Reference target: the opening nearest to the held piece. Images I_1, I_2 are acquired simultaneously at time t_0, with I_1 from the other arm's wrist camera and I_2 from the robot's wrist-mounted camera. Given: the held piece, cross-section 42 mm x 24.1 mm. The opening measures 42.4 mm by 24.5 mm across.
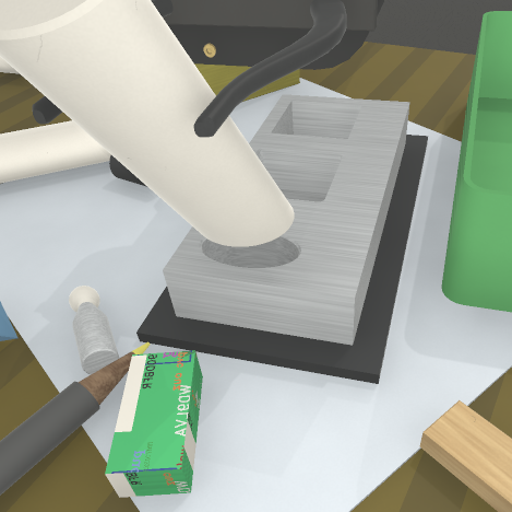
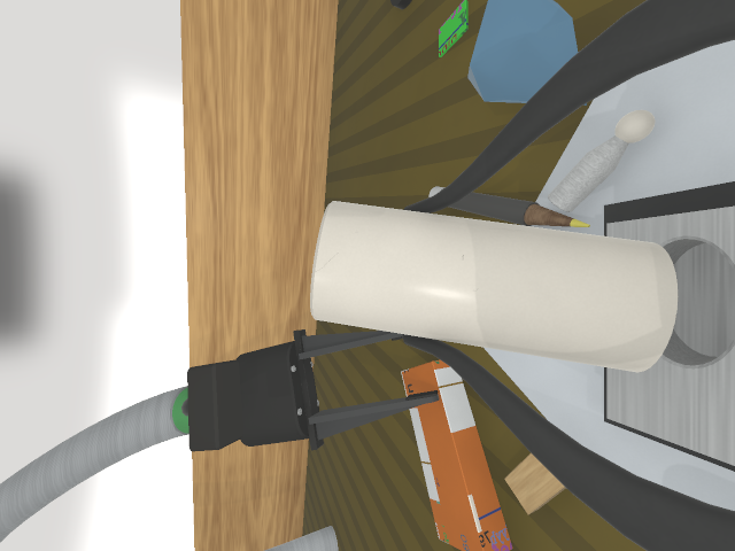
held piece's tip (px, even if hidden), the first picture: (244, 219)
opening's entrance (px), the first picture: (249, 247)
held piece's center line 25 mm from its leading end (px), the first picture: (215, 186)
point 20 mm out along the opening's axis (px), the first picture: (243, 205)
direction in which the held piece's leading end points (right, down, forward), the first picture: [0.32, 0.26, 0.91]
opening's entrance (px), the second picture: (683, 301)
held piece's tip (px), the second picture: (643, 307)
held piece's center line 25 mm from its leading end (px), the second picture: (563, 295)
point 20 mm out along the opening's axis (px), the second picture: (655, 304)
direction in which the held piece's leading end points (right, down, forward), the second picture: [0.99, 0.15, -0.08]
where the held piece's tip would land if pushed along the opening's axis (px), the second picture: (666, 304)
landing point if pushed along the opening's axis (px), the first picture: (249, 253)
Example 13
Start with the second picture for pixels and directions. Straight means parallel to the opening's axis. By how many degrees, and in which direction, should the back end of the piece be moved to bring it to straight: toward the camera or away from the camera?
28°, toward the camera
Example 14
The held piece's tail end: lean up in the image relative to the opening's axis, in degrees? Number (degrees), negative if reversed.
15
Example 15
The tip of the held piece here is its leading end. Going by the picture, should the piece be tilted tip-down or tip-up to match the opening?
tip-up
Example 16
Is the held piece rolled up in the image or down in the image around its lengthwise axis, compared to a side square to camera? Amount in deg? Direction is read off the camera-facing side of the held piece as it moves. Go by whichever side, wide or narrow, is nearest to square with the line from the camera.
up, 3°
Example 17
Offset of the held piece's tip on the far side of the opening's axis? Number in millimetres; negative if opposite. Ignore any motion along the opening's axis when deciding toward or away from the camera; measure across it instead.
4
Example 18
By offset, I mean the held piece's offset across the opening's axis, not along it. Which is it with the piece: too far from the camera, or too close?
Too far from the camera, 4 mm.
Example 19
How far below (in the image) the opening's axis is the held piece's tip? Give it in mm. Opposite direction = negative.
0
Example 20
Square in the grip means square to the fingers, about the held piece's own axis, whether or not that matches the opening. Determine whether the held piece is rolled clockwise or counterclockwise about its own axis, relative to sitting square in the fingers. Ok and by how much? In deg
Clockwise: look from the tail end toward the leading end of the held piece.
counterclockwise, 2°
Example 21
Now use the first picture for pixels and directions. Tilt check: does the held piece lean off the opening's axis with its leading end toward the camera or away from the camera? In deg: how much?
away, 25°
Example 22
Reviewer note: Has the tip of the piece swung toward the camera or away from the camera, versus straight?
The tip has swung 25° away from the camera.
